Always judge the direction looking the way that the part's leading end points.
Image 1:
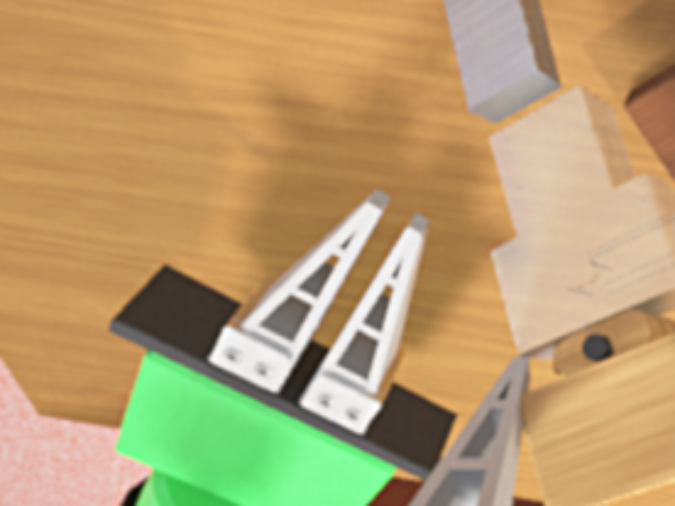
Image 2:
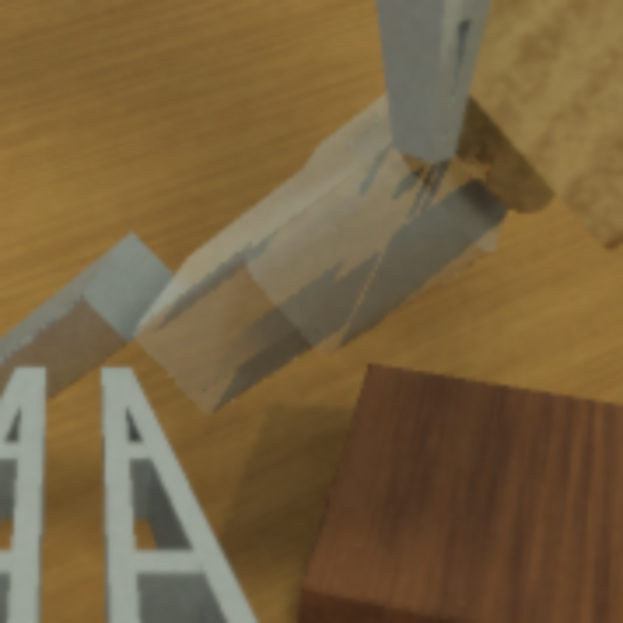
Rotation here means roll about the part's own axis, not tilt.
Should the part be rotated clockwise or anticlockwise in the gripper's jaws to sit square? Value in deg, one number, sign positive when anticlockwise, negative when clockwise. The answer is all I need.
-26.8
